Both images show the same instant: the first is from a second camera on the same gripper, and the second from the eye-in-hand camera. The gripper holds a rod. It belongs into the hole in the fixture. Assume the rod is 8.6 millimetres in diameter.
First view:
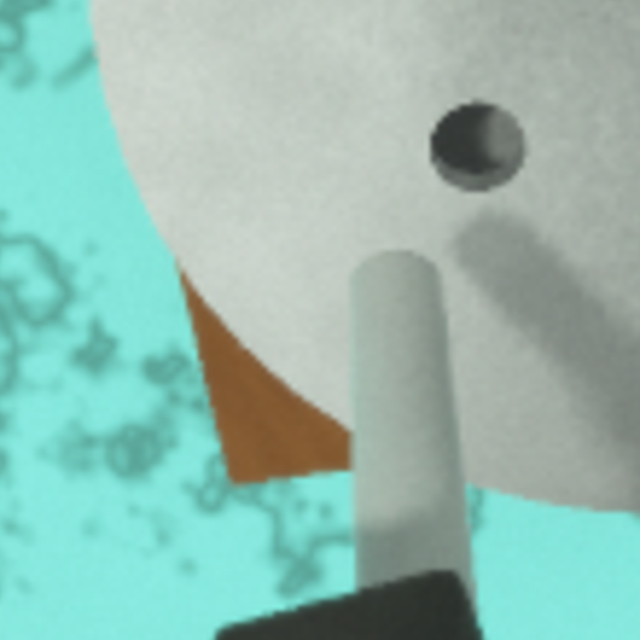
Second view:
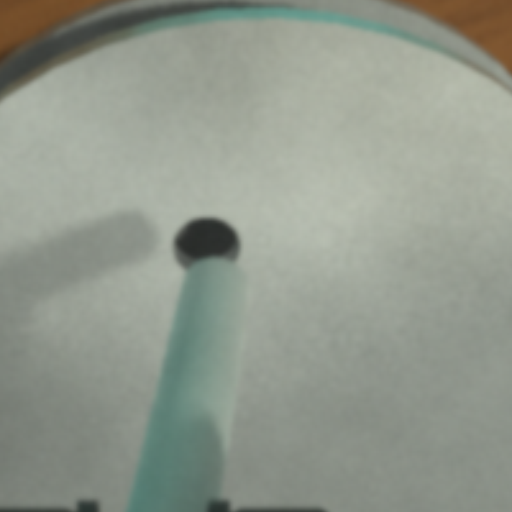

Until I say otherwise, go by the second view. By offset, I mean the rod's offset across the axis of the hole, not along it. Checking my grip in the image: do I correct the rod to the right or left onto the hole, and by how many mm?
Left, 0.8 mm
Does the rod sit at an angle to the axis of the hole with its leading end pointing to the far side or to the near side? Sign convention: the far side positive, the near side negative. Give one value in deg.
+1
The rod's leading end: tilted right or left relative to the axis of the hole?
right
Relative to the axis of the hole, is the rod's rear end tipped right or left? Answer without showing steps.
left
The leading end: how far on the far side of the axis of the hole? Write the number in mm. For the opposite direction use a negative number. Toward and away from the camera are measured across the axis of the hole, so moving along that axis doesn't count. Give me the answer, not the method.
-8.6
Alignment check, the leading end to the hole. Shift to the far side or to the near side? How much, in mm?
far side, 8.6 mm
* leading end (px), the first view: (396, 289)
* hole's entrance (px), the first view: (477, 148)
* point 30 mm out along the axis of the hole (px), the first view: (491, 283)
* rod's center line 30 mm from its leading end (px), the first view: (411, 528)
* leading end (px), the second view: (216, 287)
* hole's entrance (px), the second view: (206, 247)
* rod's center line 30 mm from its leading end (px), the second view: (187, 439)
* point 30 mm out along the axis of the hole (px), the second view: (216, 364)
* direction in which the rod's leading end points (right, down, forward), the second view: [0.15, -0.43, 0.89]
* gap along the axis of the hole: 26.0 mm
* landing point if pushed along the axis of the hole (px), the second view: (207, 194)
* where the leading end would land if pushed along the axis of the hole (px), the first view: (397, 172)
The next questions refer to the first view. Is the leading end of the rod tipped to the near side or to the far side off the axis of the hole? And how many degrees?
near side, 8°
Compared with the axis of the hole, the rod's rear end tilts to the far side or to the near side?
far side
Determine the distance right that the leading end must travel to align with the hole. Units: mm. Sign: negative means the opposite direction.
+8.3
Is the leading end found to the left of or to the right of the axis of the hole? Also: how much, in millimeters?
left, 8.3 mm
